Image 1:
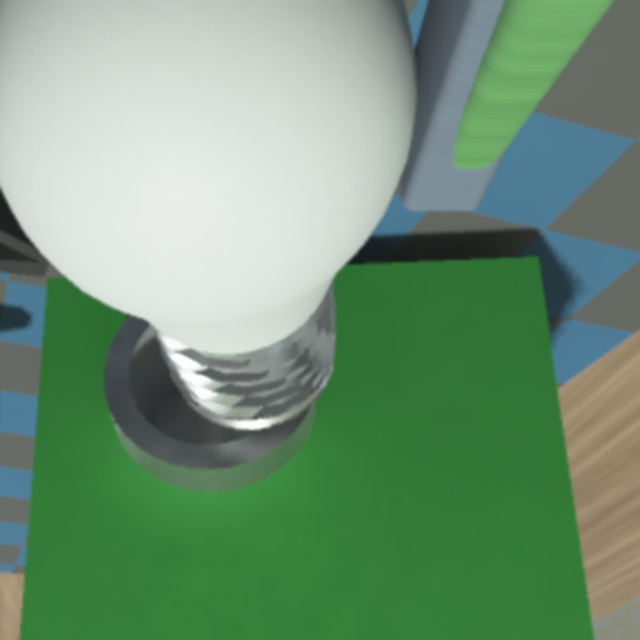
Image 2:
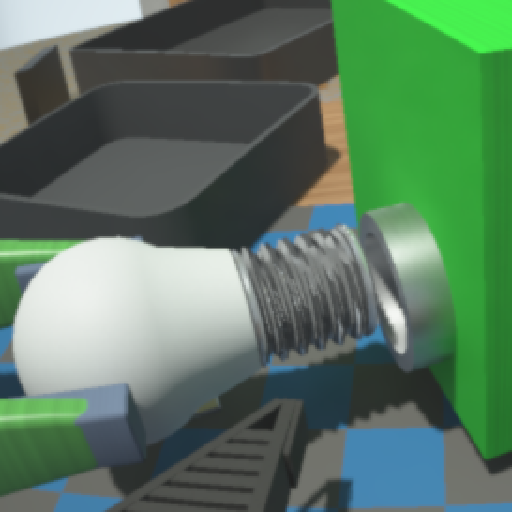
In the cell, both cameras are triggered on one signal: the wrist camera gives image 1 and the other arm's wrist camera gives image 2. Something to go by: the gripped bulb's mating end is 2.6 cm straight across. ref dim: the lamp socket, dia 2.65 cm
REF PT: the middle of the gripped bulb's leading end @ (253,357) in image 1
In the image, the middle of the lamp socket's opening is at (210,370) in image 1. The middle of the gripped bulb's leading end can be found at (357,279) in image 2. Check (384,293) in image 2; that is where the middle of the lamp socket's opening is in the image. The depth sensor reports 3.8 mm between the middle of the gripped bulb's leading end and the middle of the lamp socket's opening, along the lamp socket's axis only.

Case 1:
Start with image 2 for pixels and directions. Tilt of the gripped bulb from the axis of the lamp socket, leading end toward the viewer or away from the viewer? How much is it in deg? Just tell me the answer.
Away, 5.8°
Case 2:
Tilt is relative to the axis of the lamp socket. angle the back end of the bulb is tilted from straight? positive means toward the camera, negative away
+5.8°
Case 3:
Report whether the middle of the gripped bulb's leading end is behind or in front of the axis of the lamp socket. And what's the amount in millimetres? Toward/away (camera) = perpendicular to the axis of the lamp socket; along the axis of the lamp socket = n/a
Behind, 5.5 mm
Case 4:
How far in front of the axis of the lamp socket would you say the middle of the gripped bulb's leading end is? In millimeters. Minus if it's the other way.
-5.5
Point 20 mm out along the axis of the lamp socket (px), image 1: (200,297)
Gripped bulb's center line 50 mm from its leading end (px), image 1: (204,133)
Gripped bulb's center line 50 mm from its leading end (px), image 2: (132,339)
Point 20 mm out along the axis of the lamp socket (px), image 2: (292,318)
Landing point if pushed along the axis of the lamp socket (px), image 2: (374,275)
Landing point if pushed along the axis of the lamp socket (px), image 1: (253,370)
